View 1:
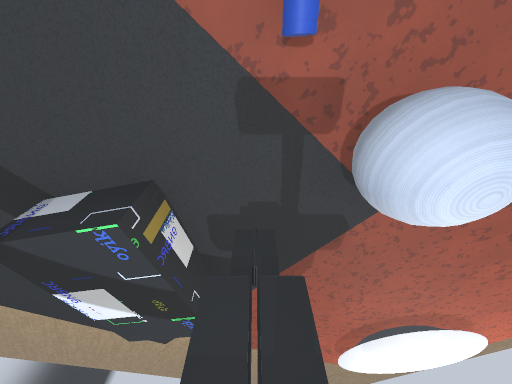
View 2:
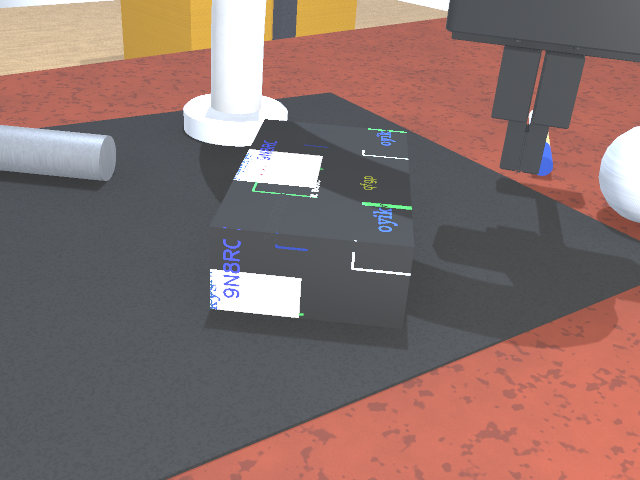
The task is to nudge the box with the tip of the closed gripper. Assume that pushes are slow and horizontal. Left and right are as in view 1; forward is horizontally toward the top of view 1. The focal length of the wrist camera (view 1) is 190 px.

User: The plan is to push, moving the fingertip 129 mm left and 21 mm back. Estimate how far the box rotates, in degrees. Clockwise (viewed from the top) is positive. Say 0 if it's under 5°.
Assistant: -33
